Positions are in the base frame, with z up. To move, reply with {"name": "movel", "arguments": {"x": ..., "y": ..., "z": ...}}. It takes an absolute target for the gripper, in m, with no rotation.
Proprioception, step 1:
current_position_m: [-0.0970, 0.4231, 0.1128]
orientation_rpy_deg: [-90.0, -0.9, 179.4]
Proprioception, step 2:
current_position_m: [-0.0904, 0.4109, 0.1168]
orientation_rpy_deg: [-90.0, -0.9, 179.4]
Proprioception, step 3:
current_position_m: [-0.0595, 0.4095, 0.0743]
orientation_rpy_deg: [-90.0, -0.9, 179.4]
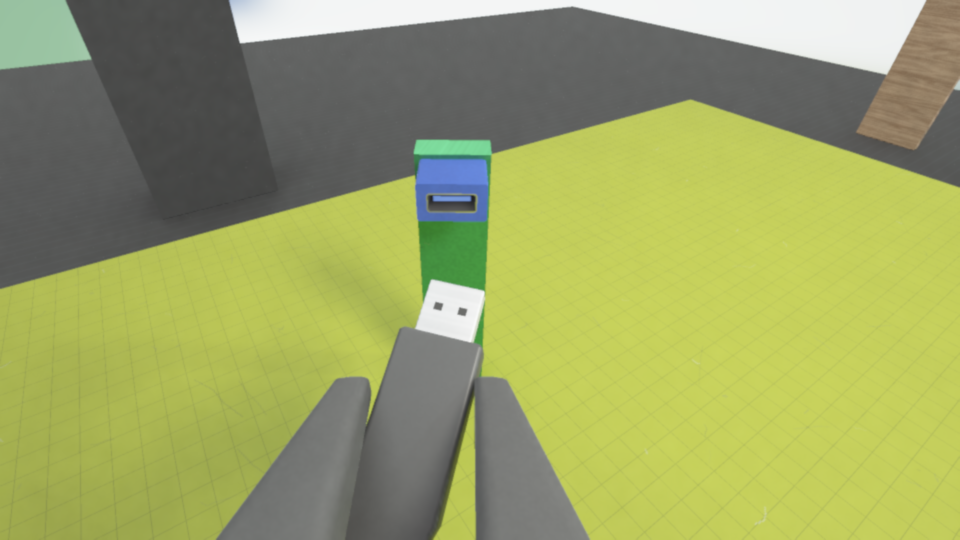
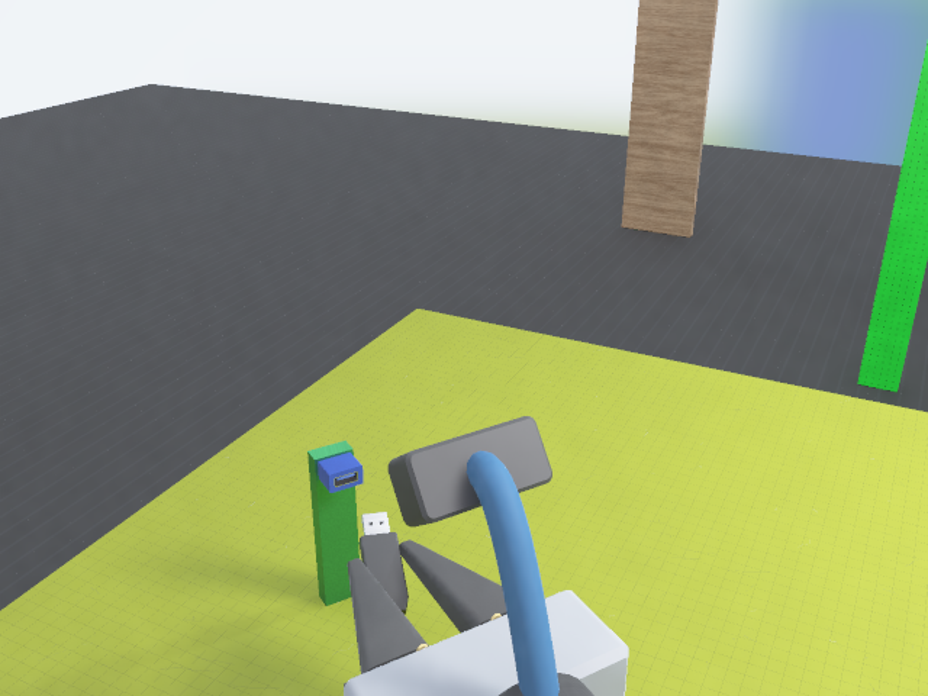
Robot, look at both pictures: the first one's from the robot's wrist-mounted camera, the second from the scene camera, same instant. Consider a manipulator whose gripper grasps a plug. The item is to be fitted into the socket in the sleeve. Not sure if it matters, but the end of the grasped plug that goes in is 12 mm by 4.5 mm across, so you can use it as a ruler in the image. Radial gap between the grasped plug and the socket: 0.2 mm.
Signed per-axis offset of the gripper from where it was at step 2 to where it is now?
[0.0309, -0.0014, -0.0425]
